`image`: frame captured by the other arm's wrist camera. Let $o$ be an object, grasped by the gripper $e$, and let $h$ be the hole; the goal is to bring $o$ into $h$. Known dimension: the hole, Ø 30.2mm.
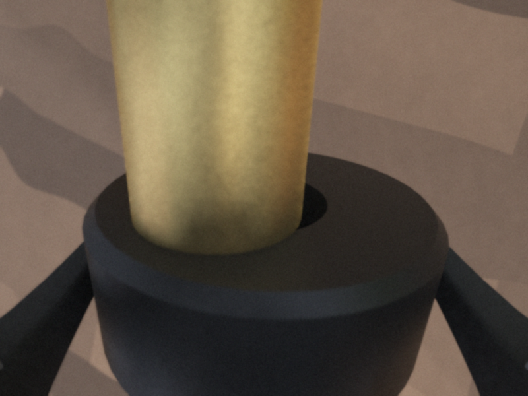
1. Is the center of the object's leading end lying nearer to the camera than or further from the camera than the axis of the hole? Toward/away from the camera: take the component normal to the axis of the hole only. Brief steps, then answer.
Tip at (219, 209), hole at (251, 197)
Gap along the axis ≈ 0.1 mm
Pushed straight in, it lands at (219, 210)
Its miss has a component of 13.3 px nearer to the camera
Scale that way ≈ 2.18 px/mm
Offset = 13.3 / 2.18 = 6.1 mm
=> nearer
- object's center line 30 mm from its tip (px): (217, 26)
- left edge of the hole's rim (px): (174, 196)
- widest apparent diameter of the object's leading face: 169 px
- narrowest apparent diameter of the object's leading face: 74 px
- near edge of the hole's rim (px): (254, 235)
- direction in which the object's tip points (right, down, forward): [-0.05, 0.92, 0.40]
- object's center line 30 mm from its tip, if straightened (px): (217, 26)
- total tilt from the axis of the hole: 0°
